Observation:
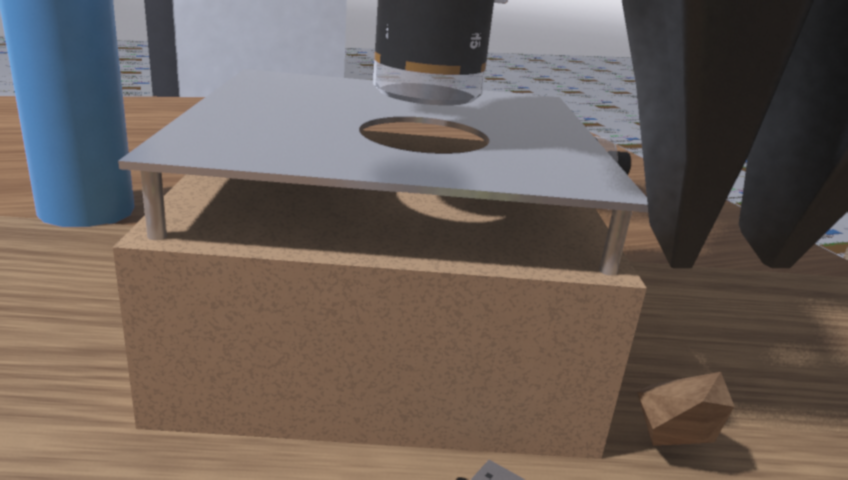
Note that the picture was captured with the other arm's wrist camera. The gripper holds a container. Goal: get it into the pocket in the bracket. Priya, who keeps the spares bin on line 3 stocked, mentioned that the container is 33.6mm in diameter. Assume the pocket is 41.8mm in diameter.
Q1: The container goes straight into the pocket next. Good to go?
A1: Yes. It's lined up and straight, so push it straight in.
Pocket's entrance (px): (424,133)
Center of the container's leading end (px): (427,93)
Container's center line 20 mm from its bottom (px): (433,25)
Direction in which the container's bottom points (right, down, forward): [-0.09, 0.90, 0.42]
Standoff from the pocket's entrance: 13.2 mm
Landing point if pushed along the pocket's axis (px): (423,135)
